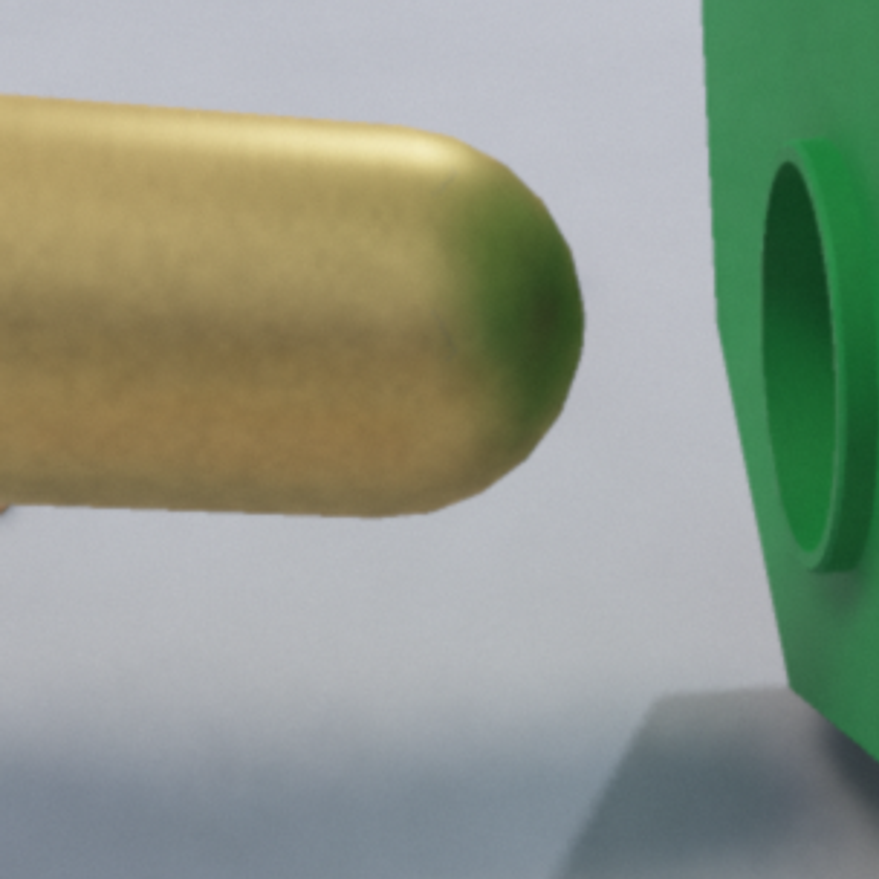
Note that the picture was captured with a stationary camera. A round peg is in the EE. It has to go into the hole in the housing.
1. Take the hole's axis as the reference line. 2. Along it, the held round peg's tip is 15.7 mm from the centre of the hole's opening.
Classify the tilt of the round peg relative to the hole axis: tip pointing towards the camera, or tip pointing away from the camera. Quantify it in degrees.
5 degrees away
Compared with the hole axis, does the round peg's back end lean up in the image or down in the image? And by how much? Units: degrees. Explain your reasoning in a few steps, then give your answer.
Tip at [577, 332]
30 mm back along its center line: [161, 308]
If it were straight, that would be at [161, 355]
The difference has a component of 46.3 px up in the image
At about 13.95 px/mm, that's 46.3 / 13.95 = 3.3 mm
Its back end leans asin(3.3 / 30) = 6° that way, so its tip points down in the image
Answer: 6 degrees up
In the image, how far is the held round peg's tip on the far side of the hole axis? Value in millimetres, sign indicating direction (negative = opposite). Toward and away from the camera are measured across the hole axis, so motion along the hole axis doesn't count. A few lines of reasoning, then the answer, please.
Tip at [577, 332], hole at [796, 356]
Gap along the axis ≈ 15.7 mm
Pushed straight in, it lands at [784, 321]
Its miss has a component of 9.4 px away from the camera
Scale that way ≈ 2.4 px/mm
Offset = 9.4 / 2.4 = 3.9 mm
Answer: 3.9
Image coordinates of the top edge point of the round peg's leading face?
[579, 294]
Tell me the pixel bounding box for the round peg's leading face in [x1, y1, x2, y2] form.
[570, 294, 585, 370]
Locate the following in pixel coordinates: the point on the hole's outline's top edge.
[785, 161]
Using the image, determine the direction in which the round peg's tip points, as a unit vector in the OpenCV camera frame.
[0.95, 0.07, 0.30]
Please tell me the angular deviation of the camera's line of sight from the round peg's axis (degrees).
79
